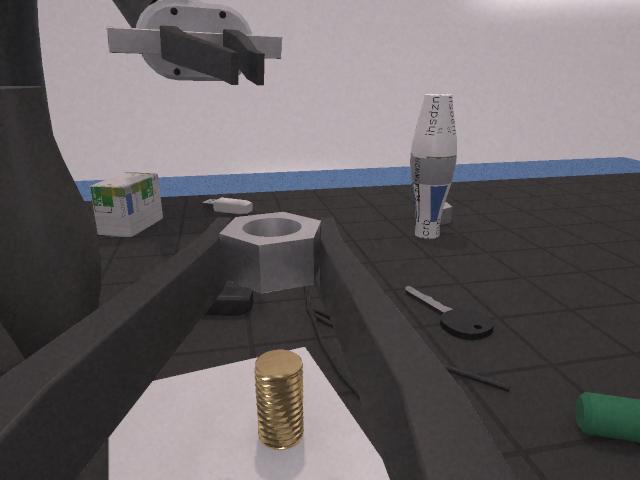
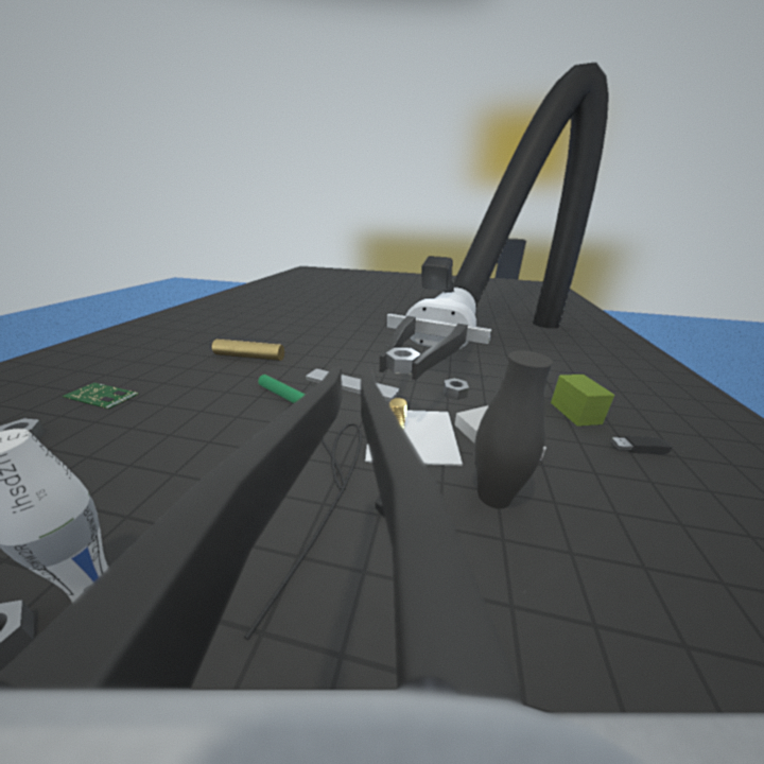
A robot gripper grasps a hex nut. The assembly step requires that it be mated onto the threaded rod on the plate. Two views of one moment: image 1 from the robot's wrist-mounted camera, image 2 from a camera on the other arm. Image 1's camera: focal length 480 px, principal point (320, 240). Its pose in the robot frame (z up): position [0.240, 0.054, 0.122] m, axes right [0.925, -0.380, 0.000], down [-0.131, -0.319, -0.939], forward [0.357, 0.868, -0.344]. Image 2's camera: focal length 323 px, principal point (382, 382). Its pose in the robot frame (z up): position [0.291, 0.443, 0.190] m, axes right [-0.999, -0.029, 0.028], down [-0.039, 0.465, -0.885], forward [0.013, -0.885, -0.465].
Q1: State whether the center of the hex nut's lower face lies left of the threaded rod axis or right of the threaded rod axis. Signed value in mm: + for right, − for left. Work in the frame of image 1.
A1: -0.5

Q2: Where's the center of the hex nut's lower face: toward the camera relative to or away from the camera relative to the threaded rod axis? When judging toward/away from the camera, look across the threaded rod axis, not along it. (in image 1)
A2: Toward
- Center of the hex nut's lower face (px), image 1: (273, 271)
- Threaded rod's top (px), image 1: (278, 362)
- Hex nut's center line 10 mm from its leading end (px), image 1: (272, 238)
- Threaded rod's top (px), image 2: (398, 402)
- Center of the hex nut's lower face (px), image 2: (402, 367)
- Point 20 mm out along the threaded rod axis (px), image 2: (399, 383)
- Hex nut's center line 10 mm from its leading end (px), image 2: (402, 357)
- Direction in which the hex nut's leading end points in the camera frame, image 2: [-0.03, 0.88, 0.47]
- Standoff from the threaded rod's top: 34.2 mm
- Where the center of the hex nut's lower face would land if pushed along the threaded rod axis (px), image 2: (400, 399)
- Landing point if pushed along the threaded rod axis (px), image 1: (277, 371)
